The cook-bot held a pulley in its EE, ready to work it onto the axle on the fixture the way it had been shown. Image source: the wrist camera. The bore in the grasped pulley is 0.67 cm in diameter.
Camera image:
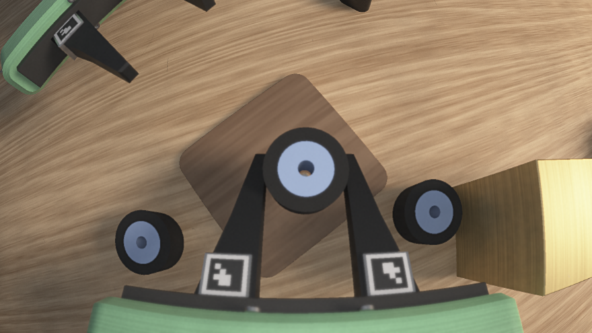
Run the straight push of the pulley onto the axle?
Yes. It's lined up and straight, so push it straight on.
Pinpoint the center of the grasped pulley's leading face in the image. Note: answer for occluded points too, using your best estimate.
(304, 177)
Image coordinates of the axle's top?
(304, 178)
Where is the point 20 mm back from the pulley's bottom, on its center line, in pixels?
(306, 168)
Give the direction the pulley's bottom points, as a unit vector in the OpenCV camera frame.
[0.00, 0.20, 0.98]
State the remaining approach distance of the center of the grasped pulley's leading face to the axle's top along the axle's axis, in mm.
Hard to tell from nearly end-on: probably 1 to 16 mm. A look from the side would settle it.
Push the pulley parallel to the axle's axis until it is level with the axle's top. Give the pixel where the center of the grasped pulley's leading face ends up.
(304, 178)
